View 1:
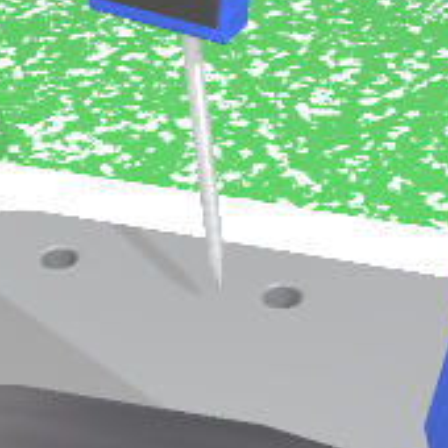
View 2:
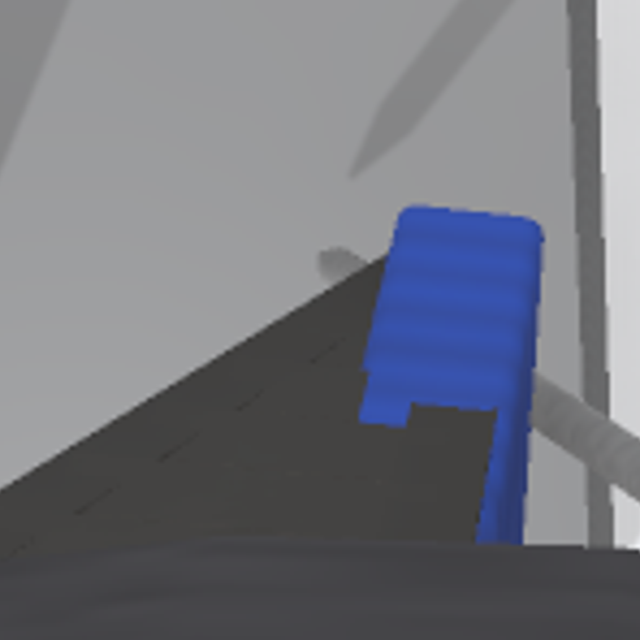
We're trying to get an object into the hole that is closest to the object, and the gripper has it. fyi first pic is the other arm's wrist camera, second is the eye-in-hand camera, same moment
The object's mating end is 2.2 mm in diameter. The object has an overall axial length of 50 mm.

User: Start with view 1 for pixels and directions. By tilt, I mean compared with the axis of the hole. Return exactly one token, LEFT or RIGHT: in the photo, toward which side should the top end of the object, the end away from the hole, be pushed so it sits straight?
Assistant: RIGHT
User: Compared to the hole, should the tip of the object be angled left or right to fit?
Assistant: Left.
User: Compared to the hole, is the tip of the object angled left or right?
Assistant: Right.
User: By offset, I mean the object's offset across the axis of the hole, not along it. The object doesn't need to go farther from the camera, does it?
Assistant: Yes, it does.
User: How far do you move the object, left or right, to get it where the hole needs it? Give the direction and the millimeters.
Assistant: 7.4 mm right
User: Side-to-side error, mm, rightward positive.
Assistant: -7.4 mm
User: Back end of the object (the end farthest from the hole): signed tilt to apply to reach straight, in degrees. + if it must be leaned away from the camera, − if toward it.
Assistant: -31°
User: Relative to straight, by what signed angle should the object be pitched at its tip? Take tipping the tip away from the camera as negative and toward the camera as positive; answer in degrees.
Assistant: -31°
